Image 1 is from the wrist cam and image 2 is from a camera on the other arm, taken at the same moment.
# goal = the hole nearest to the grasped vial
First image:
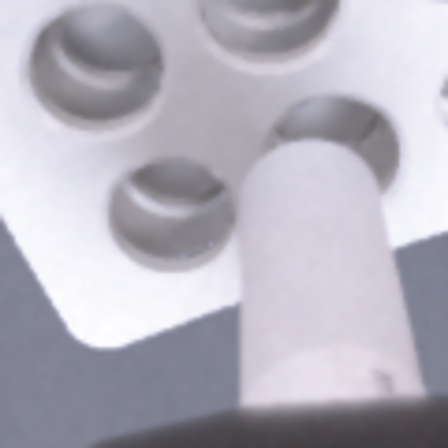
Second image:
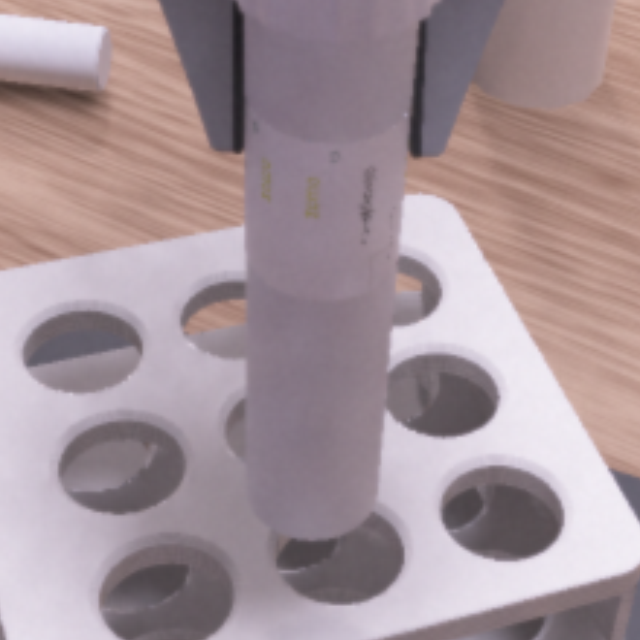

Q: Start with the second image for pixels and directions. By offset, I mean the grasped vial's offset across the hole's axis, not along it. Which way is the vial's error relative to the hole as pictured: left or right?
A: Left
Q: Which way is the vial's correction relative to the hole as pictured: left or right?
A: Right
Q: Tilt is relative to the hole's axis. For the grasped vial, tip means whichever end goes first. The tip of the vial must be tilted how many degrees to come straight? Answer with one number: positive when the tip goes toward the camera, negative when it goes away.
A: +2°
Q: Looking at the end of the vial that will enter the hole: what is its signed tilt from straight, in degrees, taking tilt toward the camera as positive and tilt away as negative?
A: -2°
